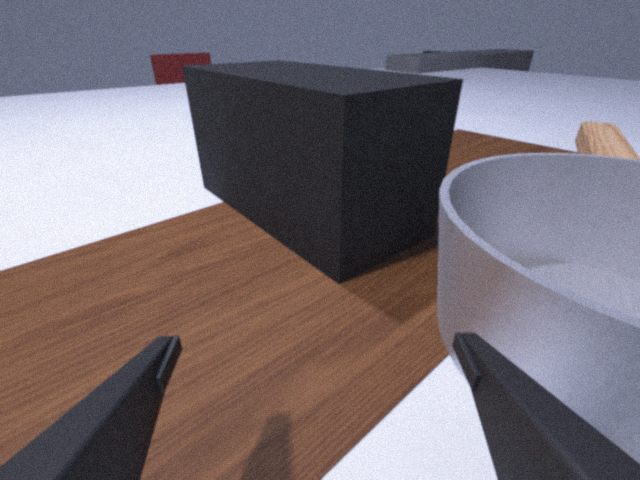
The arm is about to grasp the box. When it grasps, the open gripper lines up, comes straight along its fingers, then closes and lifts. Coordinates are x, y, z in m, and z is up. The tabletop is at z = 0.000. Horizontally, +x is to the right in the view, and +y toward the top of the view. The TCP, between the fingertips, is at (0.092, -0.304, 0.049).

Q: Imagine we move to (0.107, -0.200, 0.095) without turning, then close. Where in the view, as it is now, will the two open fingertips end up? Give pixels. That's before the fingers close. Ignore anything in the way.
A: (270, 95) and (431, 95)

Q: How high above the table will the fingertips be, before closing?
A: 0.095 m

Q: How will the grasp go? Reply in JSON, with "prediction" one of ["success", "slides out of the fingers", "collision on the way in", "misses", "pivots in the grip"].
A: {"prediction": "slides out of the fingers"}
